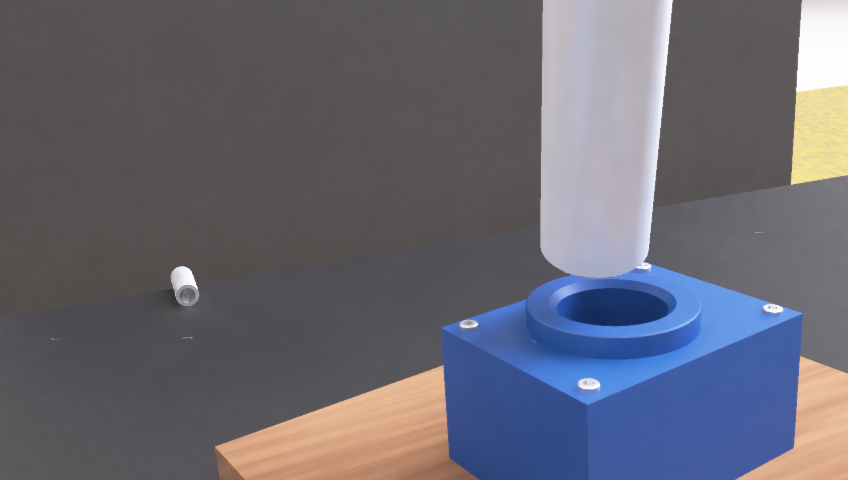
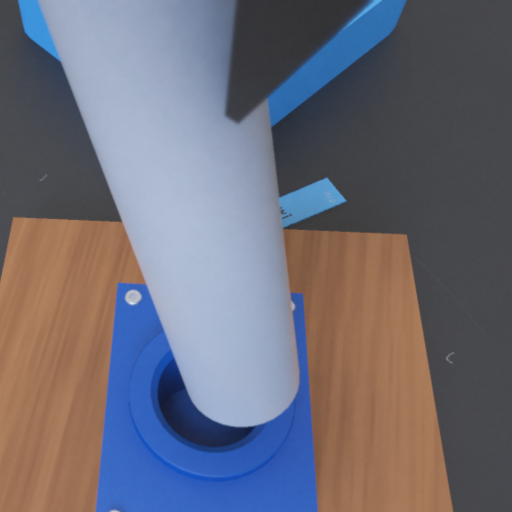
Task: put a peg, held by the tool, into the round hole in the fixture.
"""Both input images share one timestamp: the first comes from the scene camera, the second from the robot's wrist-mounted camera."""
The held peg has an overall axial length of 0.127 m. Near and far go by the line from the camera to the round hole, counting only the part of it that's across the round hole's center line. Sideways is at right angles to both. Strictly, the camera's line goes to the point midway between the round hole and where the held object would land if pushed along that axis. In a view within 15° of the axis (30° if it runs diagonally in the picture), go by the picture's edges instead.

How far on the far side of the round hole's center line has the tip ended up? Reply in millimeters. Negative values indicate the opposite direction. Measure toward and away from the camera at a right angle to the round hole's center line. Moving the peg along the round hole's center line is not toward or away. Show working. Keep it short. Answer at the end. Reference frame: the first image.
The first image: tip at x=593, y=250, round hole at x=611, y=301
The second image: tip at x=242, y=379, round hole at x=210, y=392
Let g be the gap along the axis, d the offset away from the first image's camera, and s the offset to the right in the first image
s ≈ -4.7 mm
In the first image it looks 13.5 mm out along the axis: 0.93 g + 0.38 d = 13.5
In the second image it looks 6.8 mm across the axis (right is positive): 0.87 d - 0.49 s = 6.8
Solving: g = 12.4 mm, d = 5.2 mm
So: +5.2
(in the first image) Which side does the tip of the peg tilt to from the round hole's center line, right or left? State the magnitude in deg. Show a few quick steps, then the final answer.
Tip at x=593, y=250
50 mm back along its center line: x=602, y=82
If it were straight, that would be at x=591, y=64
The difference has a component of 10.7 px right
At about 4.13 px/mm, that's 10.7 / 4.13 = 2.6 mm
Its back end leans asin(2.6 / 50) = 3° that way, so its tip points left
So: 3 deg left
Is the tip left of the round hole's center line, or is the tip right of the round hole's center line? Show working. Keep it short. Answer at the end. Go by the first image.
Tip at x=593, y=250, round hole at x=611, y=301
Gap along the axis ≈ 12.5 mm
Pushed straight in, it lands at x=594, y=294
Its miss has a component of 17.8 px left
Scale that way ≈ 3.75 px/mm
Offset = 17.8 / 3.75 = 4.7 mm
So: Left
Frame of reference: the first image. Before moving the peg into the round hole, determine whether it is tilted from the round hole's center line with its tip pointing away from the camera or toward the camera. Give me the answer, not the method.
Away
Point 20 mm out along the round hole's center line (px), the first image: x=611, y=230
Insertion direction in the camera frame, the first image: [0.07, 0.95, 0.31]
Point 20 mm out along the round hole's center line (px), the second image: x=217, y=367
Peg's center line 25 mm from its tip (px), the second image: x=228, y=325
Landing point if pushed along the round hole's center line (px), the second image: x=235, y=394
